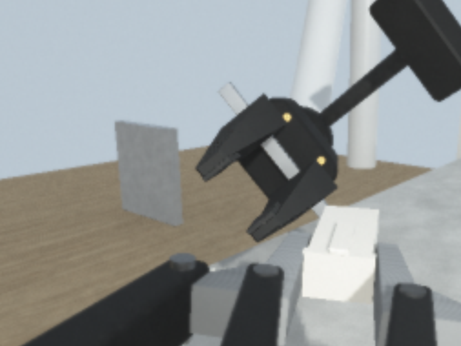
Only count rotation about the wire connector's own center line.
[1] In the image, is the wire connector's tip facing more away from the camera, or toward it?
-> away
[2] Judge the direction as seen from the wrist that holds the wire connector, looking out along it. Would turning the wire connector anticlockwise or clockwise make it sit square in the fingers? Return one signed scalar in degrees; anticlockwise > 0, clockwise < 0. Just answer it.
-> -5
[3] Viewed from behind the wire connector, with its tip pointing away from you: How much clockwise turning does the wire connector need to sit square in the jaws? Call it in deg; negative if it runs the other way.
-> 5
